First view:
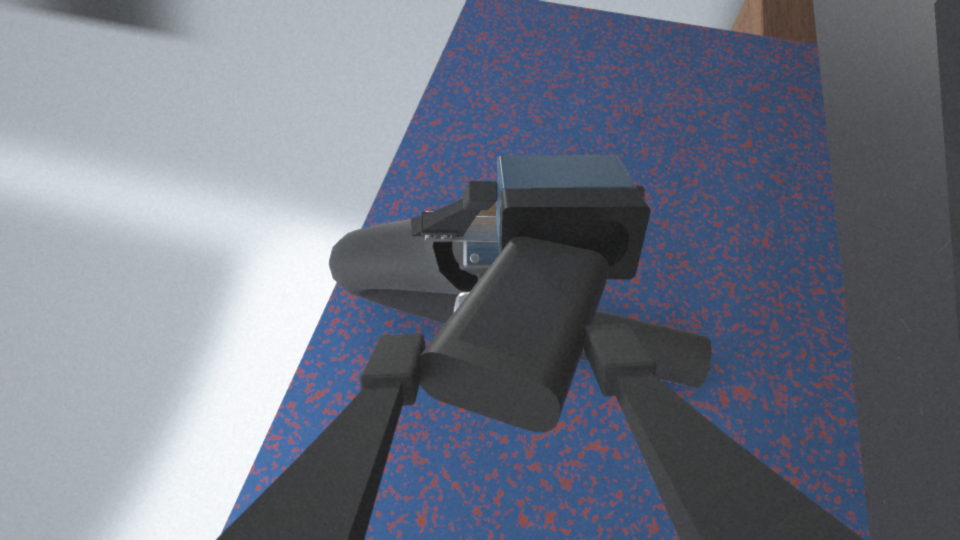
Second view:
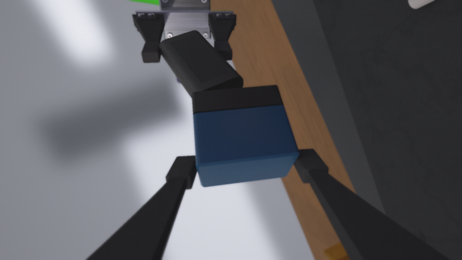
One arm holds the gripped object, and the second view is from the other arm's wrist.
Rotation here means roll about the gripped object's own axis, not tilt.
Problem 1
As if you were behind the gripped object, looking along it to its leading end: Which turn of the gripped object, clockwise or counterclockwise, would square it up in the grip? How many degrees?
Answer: counterclockwise, 5°

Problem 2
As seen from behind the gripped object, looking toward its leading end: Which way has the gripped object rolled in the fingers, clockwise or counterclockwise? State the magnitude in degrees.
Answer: clockwise, 5°

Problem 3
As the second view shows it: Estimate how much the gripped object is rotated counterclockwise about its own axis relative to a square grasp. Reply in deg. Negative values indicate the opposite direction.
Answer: 5
